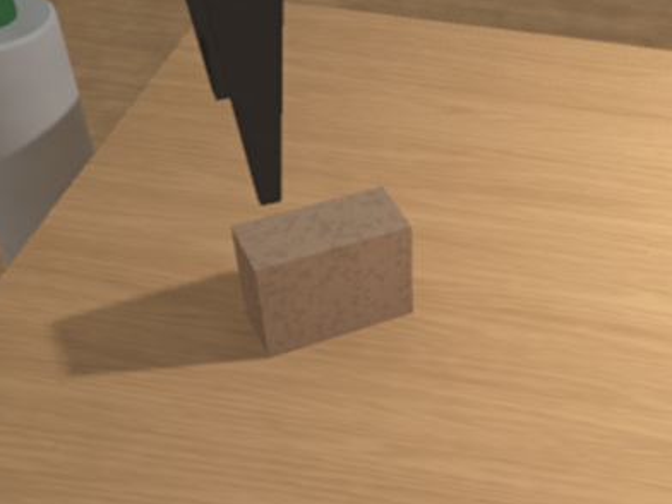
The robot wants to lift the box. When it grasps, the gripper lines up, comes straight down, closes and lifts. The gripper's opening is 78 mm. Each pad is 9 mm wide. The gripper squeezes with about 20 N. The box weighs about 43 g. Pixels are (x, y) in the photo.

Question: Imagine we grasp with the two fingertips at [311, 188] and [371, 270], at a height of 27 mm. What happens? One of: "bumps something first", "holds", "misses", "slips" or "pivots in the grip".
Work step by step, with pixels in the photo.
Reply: Way in: a finger hits the box at [362, 225].
Answer: bumps something first
